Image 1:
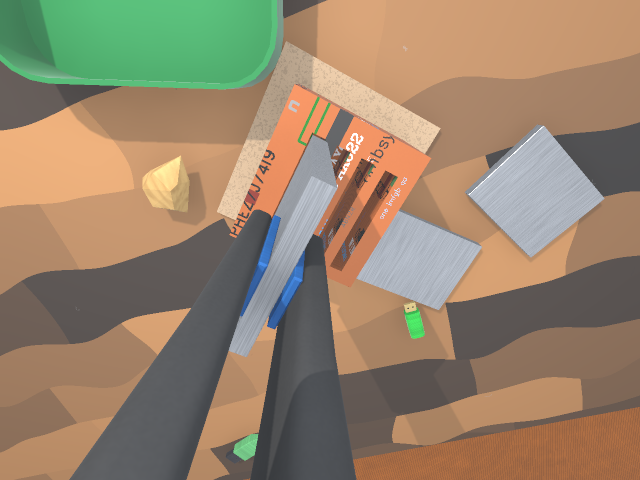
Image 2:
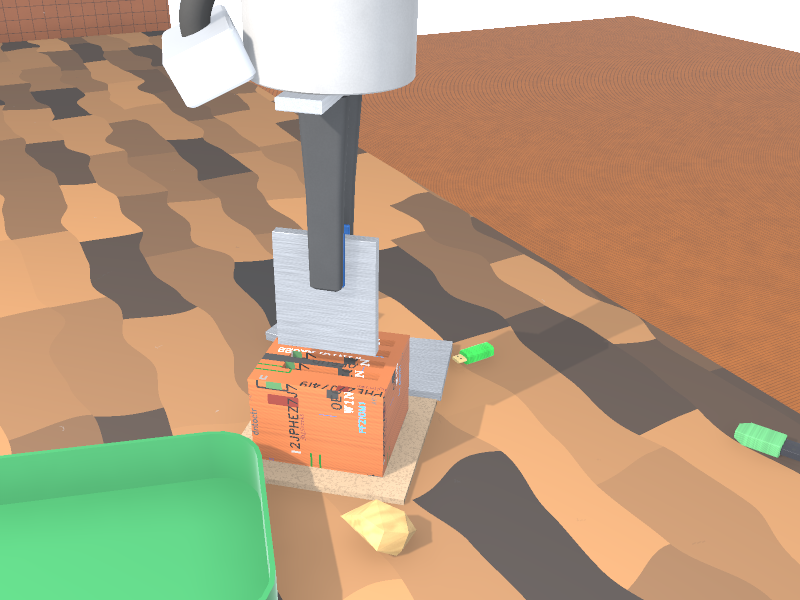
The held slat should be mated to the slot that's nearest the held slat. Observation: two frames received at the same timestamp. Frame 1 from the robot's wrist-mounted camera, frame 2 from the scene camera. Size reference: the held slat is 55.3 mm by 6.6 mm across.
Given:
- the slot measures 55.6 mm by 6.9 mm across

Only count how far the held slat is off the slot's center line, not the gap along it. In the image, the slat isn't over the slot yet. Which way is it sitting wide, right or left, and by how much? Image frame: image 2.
Left, 1.2 mm
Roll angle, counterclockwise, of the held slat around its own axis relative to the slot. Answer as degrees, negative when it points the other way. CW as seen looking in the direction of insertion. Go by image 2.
0
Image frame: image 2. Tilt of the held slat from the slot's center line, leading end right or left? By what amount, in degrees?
0°
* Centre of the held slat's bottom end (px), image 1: (291, 198)
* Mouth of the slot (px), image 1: (292, 190)
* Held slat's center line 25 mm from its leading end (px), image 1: (287, 218)
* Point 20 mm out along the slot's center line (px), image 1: (289, 204)
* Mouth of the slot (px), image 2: (330, 370)
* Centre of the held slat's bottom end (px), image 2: (327, 347)
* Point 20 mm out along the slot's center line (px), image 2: (329, 339)
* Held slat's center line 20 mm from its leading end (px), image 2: (327, 315)
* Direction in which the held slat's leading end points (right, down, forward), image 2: [-0.02, 0.89, 0.46]
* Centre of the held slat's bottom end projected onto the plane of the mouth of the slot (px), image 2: (328, 370)
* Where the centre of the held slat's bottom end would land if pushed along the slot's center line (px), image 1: (293, 188)
